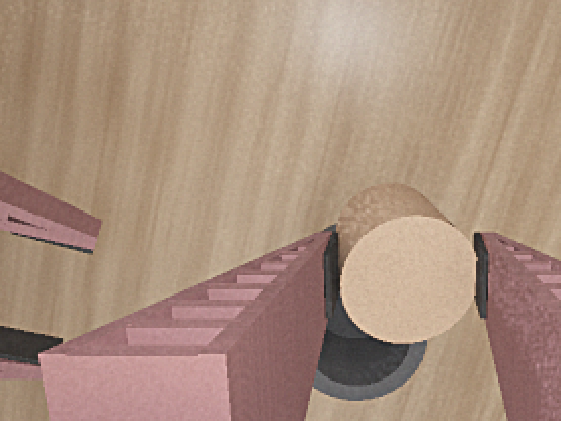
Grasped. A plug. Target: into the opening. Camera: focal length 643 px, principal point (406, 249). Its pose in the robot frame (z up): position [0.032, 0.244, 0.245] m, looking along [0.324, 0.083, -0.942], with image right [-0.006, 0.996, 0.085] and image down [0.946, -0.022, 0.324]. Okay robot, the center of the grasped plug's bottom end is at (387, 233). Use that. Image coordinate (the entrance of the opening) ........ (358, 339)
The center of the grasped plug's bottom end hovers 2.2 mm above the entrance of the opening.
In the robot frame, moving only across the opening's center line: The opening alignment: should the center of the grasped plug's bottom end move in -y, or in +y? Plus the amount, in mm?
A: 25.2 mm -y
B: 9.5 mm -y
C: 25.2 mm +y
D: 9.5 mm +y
B
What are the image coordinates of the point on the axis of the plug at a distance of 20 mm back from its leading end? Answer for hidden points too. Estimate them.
(400, 259)
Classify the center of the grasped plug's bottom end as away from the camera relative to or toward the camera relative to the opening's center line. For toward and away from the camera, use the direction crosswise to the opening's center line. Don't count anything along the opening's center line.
toward
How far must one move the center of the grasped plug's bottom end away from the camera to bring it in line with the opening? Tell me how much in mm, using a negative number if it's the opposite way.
+35.2
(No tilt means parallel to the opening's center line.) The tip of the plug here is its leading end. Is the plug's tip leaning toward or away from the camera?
It's leaning toward the camera.
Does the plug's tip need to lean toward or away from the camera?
It needs to lean away from the camera.
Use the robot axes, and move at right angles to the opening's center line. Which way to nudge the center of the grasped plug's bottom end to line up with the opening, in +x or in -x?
+x
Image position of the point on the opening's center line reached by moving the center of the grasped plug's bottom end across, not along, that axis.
(358, 342)
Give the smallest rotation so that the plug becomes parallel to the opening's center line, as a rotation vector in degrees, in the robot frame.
[6, -4, 0]
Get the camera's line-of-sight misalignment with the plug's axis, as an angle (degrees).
23.3°
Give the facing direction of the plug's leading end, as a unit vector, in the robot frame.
[-0.07, -0.11, -0.99]
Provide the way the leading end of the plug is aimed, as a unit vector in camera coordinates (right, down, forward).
[-0.20, -0.38, 0.90]
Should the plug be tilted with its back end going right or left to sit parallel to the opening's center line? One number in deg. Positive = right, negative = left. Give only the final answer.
-6.1
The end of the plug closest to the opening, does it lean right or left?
It leans left.
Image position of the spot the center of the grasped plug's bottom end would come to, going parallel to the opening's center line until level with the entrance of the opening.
(387, 231)
